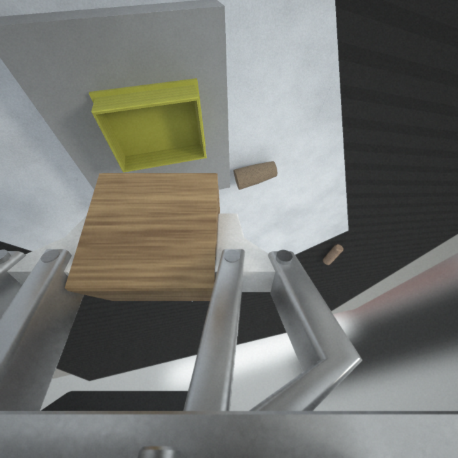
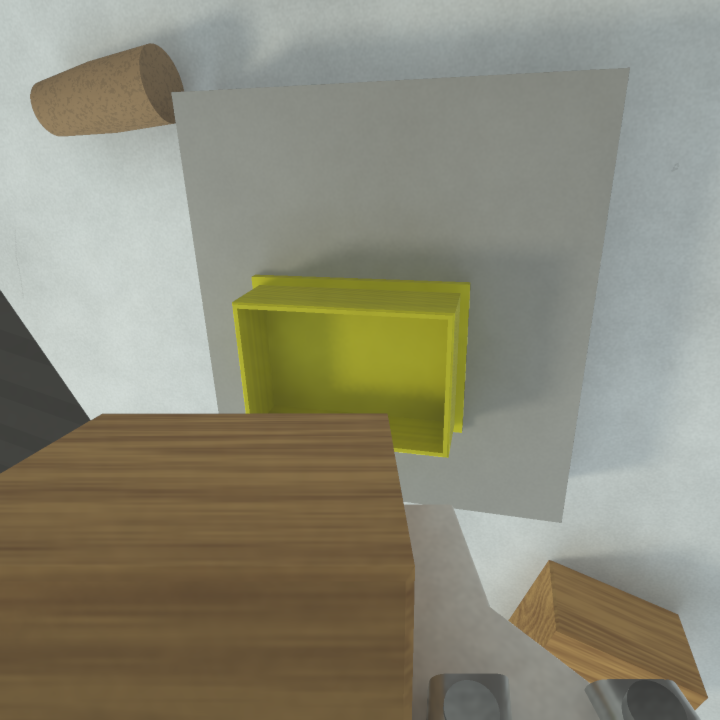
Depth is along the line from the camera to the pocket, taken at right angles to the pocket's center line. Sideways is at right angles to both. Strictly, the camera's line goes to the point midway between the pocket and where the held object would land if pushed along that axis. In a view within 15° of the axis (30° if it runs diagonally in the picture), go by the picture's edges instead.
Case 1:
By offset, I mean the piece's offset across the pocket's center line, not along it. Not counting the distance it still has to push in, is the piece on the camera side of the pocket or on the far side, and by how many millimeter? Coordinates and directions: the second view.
On the far side, 1.2 mm.

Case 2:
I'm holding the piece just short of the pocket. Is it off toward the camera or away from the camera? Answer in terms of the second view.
It's off away from the camera.

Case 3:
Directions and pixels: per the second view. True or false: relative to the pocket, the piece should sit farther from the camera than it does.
False

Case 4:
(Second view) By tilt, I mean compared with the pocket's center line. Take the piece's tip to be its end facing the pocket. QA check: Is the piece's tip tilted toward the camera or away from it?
The tip is tilted 18.2° away from the camera.

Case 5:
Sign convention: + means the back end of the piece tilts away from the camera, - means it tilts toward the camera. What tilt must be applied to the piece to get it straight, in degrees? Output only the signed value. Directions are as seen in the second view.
+18.2

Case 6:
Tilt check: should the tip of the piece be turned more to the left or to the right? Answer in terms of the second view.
right

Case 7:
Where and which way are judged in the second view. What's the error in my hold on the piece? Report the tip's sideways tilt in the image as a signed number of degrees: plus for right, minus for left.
-5.0°

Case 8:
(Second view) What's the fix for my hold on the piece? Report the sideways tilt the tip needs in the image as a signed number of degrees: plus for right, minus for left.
5.0°

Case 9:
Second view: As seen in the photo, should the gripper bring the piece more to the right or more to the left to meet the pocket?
It should bring it more to the right.

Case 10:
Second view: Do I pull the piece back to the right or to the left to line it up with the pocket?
right

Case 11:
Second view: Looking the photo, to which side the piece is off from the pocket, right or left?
Left
